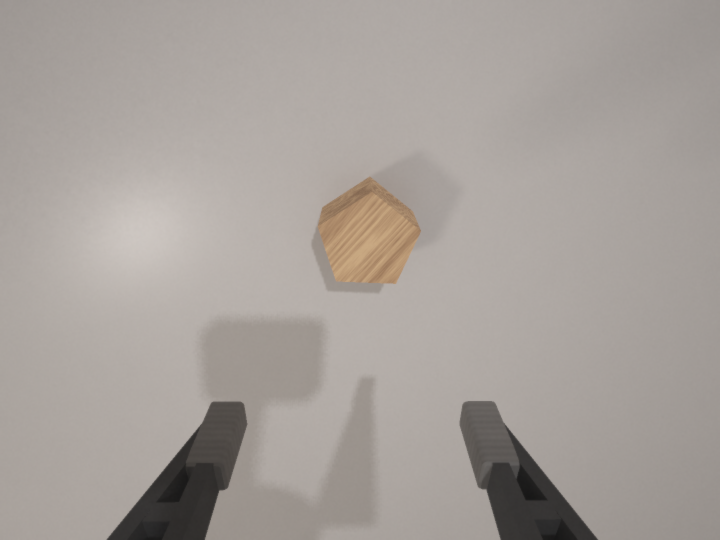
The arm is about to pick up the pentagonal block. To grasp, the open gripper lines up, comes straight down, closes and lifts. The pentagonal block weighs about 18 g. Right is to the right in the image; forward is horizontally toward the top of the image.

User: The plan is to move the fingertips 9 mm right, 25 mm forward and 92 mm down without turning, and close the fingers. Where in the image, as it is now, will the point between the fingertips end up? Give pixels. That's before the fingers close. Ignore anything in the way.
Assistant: (374, 203)

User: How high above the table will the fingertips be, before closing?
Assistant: 16 mm

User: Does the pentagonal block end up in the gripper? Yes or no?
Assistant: No
